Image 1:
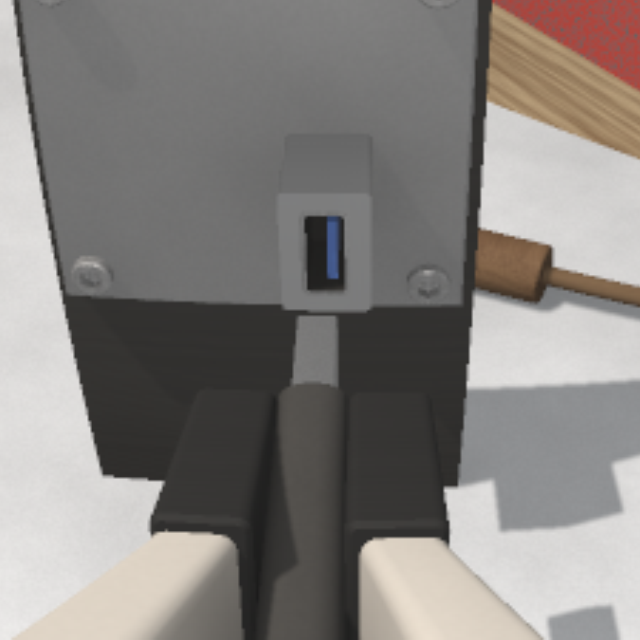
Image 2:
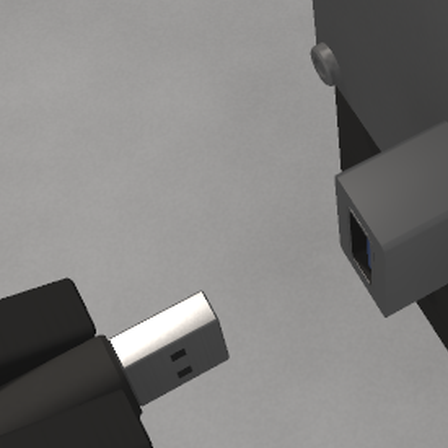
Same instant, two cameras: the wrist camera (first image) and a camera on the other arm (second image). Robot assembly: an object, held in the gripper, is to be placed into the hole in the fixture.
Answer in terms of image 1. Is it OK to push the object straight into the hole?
Yes. It's lined up and straight, so slide it straight in.
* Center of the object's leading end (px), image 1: (318, 353)
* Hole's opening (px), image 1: (325, 254)
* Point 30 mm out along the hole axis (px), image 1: (315, 414)
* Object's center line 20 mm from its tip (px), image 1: (311, 481)
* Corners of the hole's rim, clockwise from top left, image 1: (304, 215), (344, 216), (345, 291), (307, 291)
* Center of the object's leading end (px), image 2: (216, 324)
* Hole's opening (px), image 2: (360, 249)
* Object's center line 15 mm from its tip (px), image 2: (100, 387)
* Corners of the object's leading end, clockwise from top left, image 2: (202, 288), (219, 319), (230, 359), (214, 329)
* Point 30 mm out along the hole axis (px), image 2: (139, 366)
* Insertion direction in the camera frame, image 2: [0.86, -0.42, 0.30]
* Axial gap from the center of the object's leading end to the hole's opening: 19.9 mm
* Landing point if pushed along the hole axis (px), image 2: (360, 248)
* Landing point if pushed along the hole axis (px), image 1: (325, 253)
